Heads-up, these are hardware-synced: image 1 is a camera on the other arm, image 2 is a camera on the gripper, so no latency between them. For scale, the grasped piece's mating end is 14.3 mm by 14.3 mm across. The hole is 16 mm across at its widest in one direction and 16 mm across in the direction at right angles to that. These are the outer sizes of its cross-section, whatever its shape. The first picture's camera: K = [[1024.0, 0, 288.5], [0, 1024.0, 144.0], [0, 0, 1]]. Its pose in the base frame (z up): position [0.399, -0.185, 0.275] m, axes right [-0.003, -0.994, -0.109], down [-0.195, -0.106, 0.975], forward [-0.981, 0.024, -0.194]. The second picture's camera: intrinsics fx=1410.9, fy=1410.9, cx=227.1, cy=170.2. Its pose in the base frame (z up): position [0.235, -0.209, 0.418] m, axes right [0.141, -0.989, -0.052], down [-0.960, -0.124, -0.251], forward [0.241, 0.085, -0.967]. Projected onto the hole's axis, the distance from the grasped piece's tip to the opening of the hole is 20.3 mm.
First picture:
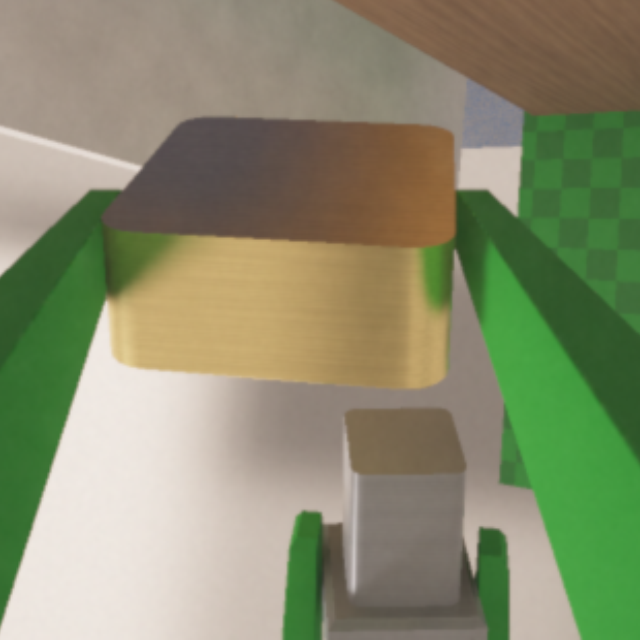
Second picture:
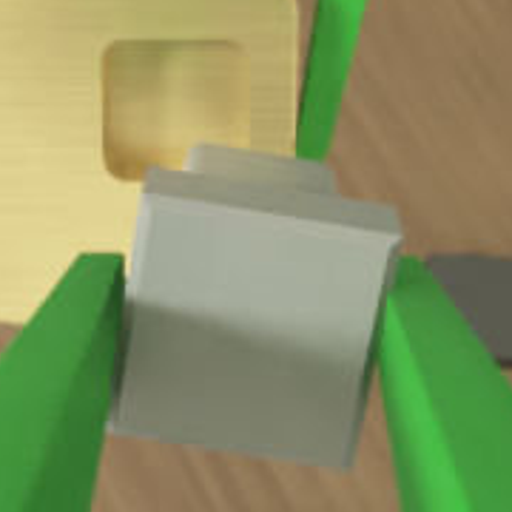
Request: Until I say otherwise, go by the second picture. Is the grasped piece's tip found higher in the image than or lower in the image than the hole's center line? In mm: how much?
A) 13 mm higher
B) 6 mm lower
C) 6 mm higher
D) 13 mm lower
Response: B
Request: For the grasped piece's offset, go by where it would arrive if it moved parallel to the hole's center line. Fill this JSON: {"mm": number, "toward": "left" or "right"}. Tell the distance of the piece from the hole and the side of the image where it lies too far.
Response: {"mm": 8, "toward": "right"}
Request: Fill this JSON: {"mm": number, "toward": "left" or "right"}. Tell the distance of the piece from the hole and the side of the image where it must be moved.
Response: {"mm": 8, "toward": "left"}
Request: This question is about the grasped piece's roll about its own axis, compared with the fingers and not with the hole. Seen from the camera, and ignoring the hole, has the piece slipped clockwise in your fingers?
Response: Yes
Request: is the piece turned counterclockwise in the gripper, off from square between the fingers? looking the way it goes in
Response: no
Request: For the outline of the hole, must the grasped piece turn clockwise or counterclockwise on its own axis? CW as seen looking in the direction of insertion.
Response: counterclockwise
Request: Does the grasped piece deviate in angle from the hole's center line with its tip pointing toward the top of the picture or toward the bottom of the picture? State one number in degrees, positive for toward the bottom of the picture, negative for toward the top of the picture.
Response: 0
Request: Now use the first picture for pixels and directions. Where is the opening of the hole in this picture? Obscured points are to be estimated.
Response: (335, 315)
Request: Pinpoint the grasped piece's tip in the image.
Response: (403, 439)
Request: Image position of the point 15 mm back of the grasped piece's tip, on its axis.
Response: (399, 536)
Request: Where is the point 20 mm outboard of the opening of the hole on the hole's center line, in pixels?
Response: (333, 460)
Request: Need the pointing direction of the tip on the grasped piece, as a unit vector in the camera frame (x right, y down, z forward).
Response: [0.00, -0.95, -0.32]
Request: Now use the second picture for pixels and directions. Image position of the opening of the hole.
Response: (175, 112)
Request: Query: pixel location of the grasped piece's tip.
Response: (250, 222)
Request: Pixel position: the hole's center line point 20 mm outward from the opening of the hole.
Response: (164, 160)
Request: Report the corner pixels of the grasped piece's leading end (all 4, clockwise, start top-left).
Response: (189, 139), (337, 164), (309, 303), (165, 279)
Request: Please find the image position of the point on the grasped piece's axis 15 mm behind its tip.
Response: (249, 276)
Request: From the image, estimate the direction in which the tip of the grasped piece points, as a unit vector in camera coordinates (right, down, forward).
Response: [0.02, -0.27, 0.96]
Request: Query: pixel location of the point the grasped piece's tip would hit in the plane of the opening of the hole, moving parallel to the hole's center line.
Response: (250, 166)
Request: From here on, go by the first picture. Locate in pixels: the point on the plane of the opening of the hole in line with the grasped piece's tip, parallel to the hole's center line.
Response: (408, 296)
